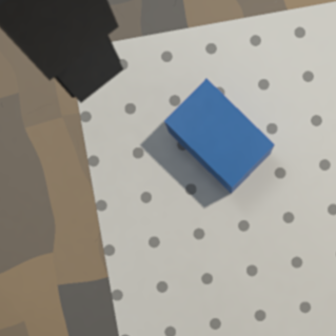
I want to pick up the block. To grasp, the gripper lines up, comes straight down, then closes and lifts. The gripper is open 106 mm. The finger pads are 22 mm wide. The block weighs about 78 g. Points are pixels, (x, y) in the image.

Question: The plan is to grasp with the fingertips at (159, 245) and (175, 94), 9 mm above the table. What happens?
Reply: It slips out as the fingers close.
